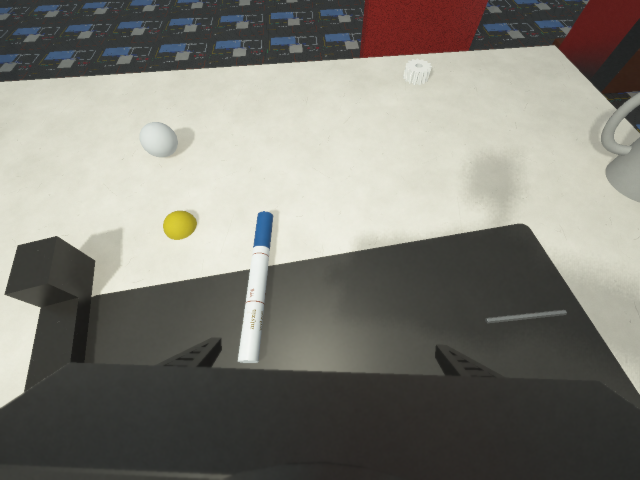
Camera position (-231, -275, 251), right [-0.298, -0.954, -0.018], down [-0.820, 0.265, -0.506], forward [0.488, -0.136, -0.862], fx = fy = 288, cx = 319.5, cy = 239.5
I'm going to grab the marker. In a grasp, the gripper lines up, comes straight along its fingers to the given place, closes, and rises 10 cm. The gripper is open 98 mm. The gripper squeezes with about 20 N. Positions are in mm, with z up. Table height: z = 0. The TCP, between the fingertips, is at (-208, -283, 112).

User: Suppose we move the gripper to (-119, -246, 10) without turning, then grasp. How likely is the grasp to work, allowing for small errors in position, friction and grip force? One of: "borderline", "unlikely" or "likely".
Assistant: likely

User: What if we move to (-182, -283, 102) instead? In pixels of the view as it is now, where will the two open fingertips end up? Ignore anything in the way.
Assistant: (221, 300) and (404, 305)

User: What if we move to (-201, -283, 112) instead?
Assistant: (219, 329) and (428, 336)

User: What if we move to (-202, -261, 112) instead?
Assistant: (172, 346) and (384, 353)

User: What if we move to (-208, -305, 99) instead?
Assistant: (273, 335) and (466, 341)
